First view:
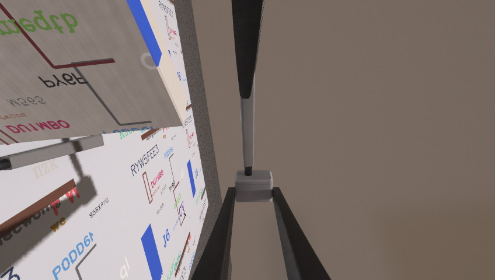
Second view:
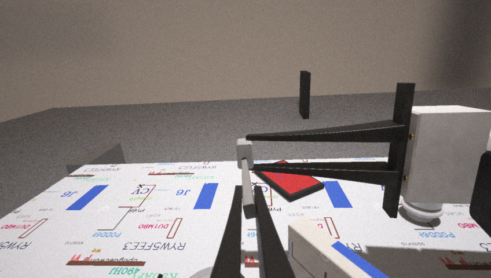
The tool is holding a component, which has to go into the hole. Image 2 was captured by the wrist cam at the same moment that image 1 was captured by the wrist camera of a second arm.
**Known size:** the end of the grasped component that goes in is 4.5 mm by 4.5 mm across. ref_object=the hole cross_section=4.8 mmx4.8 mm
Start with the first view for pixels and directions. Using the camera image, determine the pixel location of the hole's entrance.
(248, 174)
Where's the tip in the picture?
(248, 173)
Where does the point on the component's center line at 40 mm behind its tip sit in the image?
(247, 114)
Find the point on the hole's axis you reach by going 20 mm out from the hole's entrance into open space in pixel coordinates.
(248, 145)
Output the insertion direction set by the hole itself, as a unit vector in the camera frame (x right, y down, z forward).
[0.00, 0.93, 0.36]
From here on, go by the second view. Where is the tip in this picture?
(244, 160)
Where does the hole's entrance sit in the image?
(244, 160)
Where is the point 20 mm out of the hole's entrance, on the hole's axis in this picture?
(244, 168)
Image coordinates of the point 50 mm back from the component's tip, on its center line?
(247, 187)
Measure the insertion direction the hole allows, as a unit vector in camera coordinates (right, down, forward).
[-0.01, -0.25, 0.97]
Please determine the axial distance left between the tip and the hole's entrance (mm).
0.2 mm
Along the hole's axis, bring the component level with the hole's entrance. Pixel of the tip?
(244, 160)
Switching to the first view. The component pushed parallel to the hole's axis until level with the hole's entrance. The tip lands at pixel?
(248, 174)
